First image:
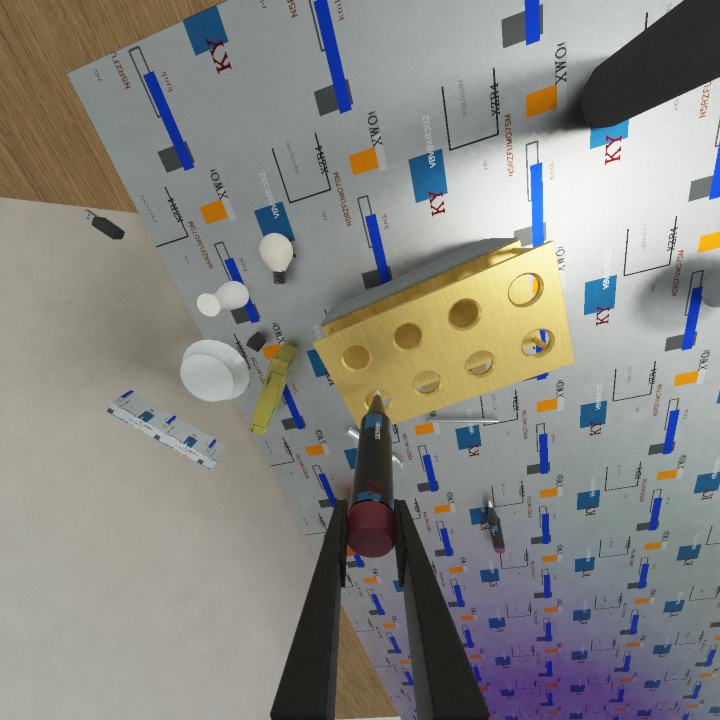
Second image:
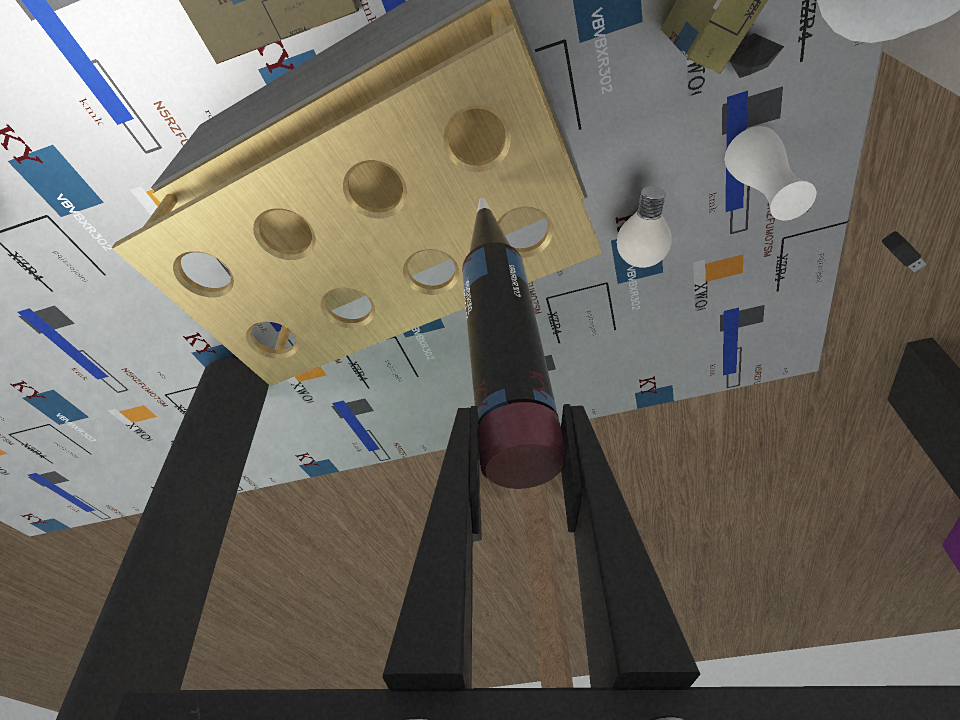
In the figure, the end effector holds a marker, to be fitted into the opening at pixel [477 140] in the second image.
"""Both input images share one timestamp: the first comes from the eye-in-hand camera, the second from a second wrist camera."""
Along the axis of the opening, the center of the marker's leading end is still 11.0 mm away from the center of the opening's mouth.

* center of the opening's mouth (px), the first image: [377, 401]
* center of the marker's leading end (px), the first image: [377, 390]
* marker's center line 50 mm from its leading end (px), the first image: [375, 435]
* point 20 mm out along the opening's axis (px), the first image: [378, 416]
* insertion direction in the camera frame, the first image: [0.04, -0.39, 0.92]
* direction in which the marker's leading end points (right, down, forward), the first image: [0.08, -0.38, 0.92]
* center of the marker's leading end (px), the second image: [482, 200]
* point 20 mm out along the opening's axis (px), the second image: [479, 167]
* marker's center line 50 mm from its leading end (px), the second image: [496, 289]
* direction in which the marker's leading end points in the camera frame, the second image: [-0.08, -0.71, 0.70]
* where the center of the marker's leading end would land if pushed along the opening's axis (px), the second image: [480, 184]
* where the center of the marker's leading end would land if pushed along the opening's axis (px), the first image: [377, 383]
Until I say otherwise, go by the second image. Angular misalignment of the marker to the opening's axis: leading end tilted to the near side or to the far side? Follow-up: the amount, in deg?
0°
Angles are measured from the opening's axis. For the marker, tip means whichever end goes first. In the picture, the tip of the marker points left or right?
left
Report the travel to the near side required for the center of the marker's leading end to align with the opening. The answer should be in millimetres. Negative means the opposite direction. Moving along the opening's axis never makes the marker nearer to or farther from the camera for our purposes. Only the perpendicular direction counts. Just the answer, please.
16.4
